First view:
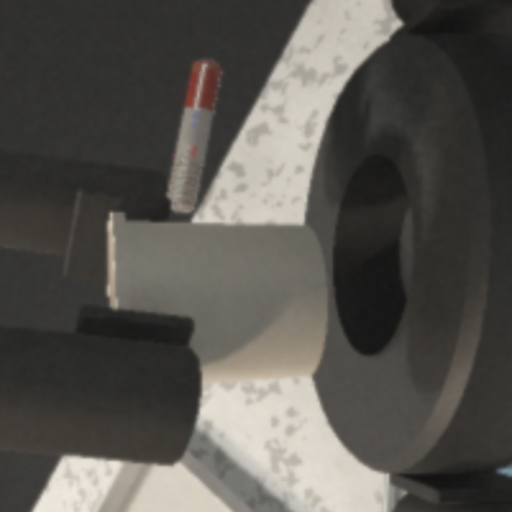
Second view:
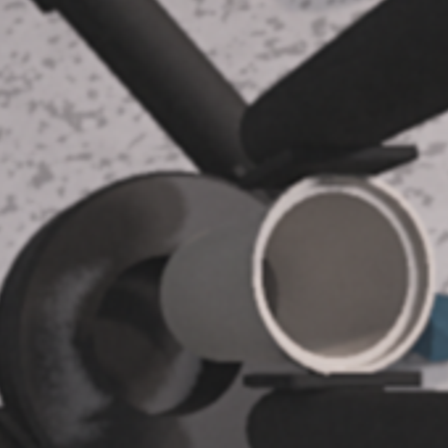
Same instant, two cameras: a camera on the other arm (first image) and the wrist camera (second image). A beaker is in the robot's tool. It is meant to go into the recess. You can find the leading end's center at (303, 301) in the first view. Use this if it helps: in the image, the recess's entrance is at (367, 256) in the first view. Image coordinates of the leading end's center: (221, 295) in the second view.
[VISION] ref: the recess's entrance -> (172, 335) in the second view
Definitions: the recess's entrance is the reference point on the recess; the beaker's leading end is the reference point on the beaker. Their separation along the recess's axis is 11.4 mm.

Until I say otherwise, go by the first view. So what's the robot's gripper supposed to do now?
Move the beaker 7.2 mm up in the image and 3.1 mm farther from the camera. Then slide it straight in.
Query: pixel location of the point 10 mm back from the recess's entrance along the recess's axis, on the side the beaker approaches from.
(306, 256)
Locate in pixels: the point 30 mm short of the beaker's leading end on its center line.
(117, 306)
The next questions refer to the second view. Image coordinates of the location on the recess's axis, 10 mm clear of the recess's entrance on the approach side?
(198, 332)
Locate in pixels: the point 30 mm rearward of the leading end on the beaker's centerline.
(341, 274)
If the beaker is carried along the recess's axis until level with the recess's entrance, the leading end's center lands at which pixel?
(189, 301)
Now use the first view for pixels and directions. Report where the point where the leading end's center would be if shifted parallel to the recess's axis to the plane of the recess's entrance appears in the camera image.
(373, 301)
